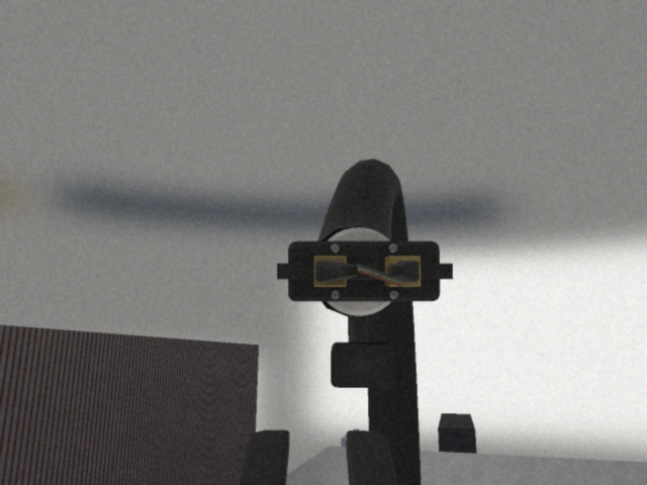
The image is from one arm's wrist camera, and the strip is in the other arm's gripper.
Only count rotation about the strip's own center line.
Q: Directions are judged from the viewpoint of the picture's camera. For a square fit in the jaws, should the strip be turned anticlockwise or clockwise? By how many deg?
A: anticlockwise, 19 degrees
